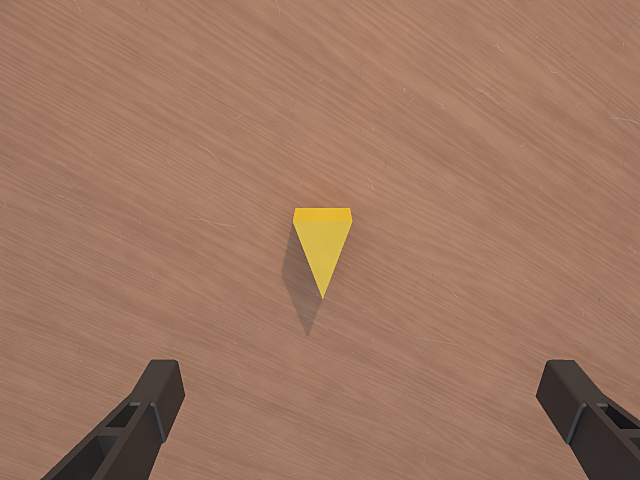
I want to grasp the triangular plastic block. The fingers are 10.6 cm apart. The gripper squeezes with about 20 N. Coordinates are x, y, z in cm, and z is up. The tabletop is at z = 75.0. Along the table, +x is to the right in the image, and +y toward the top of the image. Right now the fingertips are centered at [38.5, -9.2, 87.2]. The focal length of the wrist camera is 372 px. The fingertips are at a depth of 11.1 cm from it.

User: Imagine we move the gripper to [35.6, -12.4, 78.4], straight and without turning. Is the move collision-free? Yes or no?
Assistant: Yes

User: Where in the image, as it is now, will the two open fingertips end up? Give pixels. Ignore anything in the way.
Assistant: [193, 300] and [386, 300]

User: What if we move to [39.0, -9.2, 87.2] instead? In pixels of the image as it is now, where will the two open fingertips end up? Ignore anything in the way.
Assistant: [197, 378] and [555, 378]

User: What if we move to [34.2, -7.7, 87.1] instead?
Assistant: [27, 333] and [397, 333]

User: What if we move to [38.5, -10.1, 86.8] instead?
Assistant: [190, 389] and [527, 390]
